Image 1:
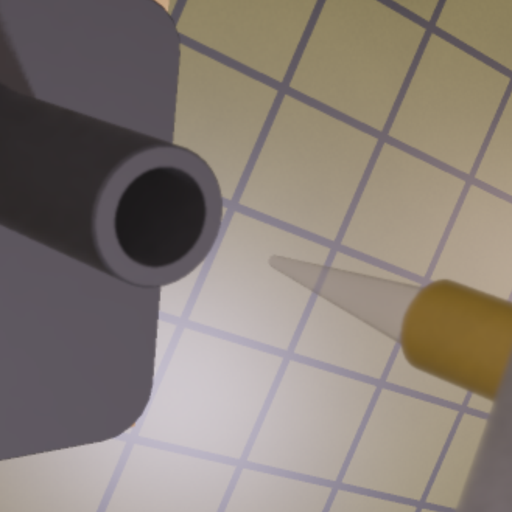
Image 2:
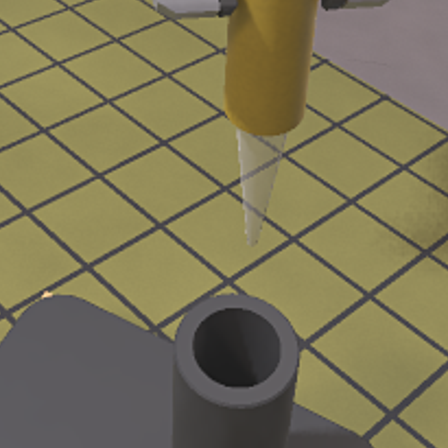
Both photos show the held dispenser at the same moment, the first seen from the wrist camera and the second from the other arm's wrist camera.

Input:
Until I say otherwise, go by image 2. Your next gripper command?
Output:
It's lined up and straight, so guide it straight in.
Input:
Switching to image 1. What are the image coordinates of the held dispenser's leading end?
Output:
(273, 260)
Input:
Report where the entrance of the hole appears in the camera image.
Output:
(161, 217)
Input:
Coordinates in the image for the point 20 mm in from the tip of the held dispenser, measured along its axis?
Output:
(376, 301)
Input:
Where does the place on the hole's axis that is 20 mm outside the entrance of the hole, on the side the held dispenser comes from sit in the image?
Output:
(247, 251)
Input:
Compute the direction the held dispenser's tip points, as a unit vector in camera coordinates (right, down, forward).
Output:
[-0.77, -0.28, 0.57]
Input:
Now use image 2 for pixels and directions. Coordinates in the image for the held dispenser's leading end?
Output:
(252, 242)
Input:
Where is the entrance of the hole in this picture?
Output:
(236, 346)
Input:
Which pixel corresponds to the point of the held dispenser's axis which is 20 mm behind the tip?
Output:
(259, 155)
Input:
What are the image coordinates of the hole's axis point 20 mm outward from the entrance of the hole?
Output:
(242, 276)
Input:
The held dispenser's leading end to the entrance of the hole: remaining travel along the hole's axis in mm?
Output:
27.4 mm
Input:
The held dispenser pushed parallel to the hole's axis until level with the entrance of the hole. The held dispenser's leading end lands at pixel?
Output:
(243, 341)
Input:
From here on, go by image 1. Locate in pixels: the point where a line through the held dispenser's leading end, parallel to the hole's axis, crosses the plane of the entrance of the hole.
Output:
(153, 213)
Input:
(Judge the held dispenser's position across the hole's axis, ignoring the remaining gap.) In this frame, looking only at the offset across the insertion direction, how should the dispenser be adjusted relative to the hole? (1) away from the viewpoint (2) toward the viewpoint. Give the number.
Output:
1
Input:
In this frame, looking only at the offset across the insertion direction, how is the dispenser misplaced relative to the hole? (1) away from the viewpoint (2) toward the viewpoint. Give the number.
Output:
2
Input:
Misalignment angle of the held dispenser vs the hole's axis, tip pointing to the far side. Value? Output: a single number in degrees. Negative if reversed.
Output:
0
